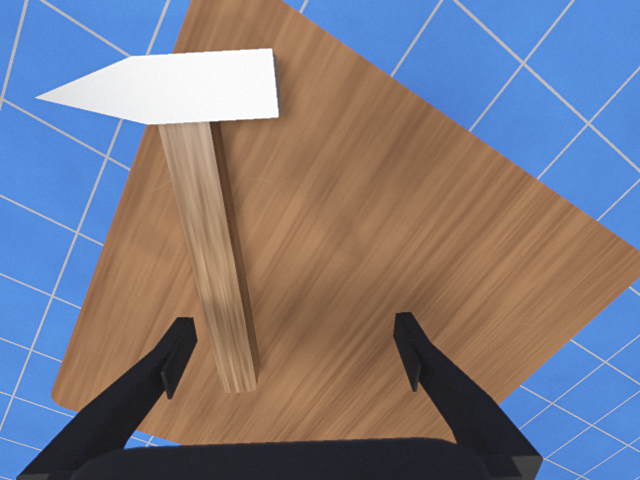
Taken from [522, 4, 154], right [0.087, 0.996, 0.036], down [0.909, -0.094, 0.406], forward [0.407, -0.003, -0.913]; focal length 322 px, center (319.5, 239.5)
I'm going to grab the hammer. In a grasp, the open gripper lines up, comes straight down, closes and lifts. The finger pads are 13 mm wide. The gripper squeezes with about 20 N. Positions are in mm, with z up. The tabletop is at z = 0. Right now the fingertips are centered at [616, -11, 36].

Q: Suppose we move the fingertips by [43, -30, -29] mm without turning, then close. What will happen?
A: It swings in the fingers, since they grip too far from its center of mass.

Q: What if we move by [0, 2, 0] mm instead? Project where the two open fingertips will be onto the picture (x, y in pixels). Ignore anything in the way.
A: [199, 328] and [397, 324]

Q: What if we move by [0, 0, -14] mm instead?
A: [204, 310] and [387, 306]

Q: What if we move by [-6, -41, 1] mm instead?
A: [98, 327] and [303, 322]

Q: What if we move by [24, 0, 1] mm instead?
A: [207, 372] and [394, 366]

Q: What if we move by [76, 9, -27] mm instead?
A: [253, 397] and [397, 392]
